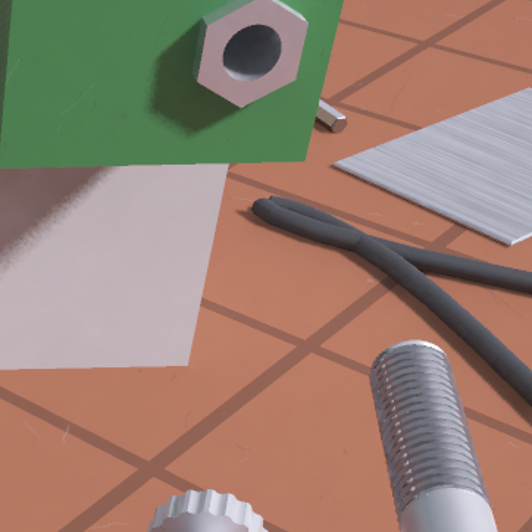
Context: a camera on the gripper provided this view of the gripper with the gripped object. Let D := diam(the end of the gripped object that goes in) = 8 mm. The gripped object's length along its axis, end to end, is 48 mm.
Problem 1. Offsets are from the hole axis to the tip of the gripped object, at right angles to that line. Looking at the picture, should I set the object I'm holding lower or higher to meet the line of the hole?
higher
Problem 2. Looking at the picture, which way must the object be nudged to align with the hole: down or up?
Up
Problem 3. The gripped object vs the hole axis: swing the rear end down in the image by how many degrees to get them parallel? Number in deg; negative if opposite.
-1
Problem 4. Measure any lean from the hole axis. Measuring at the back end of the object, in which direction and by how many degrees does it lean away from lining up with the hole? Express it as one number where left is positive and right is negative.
+12°
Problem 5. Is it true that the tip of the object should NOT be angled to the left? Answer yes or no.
no
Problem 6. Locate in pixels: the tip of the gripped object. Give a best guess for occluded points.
(408, 369)
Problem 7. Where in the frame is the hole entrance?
(252, 53)
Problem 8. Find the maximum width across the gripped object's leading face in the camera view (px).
80 px
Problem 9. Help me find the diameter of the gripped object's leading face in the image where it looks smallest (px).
59 px
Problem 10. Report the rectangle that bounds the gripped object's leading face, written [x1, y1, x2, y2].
[369, 339, 448, 399]
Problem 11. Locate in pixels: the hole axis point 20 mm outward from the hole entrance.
(292, 111)
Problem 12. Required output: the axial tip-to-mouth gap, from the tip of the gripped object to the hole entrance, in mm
70 mm
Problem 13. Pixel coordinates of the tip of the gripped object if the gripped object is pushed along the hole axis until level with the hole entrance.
(237, 97)
